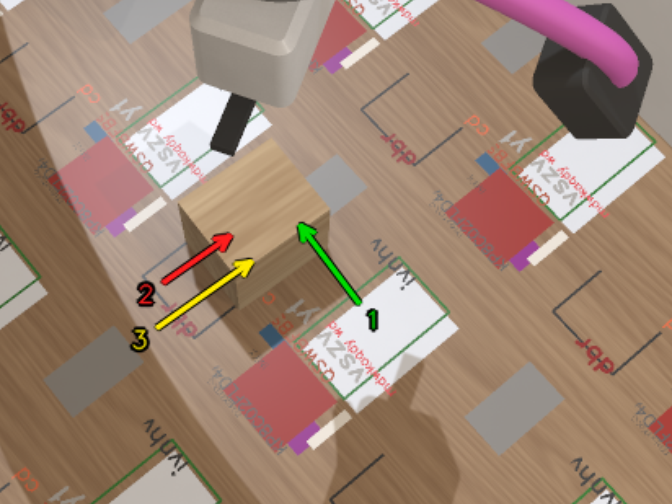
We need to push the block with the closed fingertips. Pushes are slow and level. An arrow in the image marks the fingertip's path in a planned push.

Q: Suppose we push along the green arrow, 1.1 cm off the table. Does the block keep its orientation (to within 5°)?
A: No.
